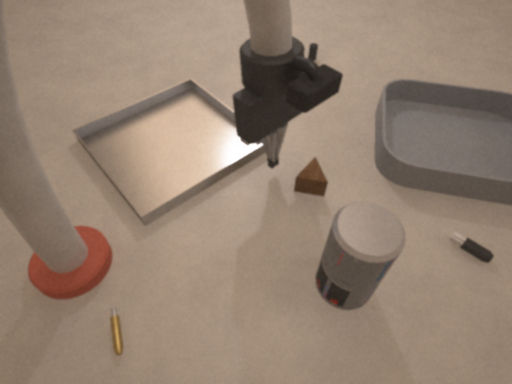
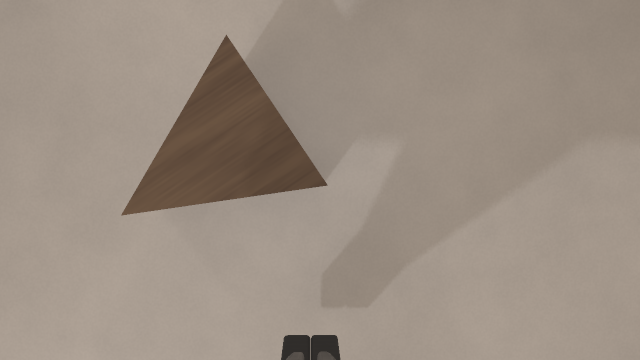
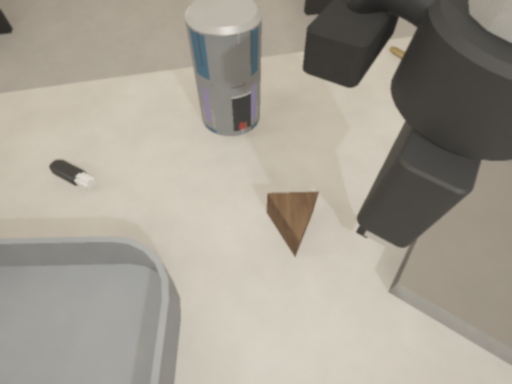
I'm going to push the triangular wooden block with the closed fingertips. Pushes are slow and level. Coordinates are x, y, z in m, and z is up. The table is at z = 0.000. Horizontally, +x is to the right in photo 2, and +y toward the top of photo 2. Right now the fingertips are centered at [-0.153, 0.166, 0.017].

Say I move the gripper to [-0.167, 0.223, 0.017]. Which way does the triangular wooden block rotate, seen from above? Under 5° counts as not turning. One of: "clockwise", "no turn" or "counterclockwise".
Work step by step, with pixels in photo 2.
The push goes from [310, 352] to [262, 146].
In photo 2, it goes mostly up.
The center of mass is at [234, 148].
The push's line passes right of the center of mass.
Pushing up, right of the center of mass, turns it counterclockwise.
Answer: counterclockwise
